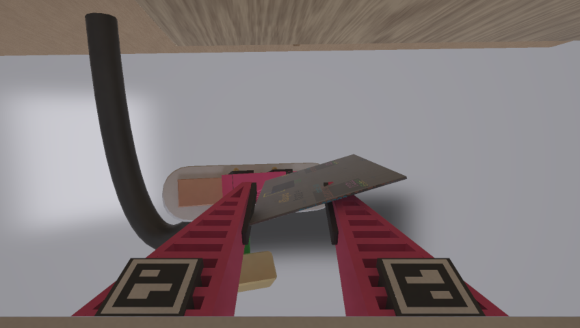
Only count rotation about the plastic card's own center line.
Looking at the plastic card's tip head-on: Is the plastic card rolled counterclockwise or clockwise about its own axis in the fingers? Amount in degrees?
clockwise, 17 deg

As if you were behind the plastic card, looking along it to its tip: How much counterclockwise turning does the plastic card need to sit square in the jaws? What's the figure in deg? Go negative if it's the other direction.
-17

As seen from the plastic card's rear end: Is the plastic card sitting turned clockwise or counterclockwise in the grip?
counterclockwise
